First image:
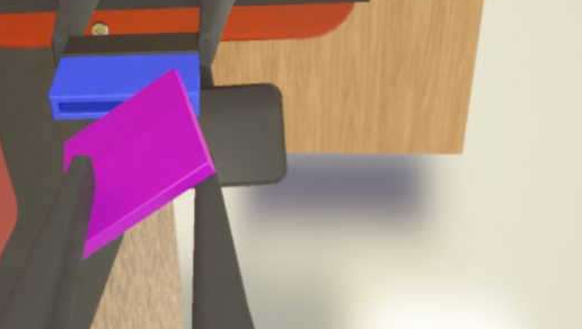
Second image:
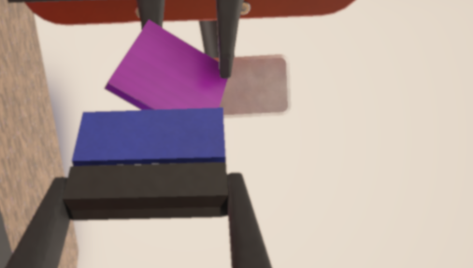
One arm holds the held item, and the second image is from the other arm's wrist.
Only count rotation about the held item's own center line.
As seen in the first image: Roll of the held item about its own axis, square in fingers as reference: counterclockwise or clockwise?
counterclockwise
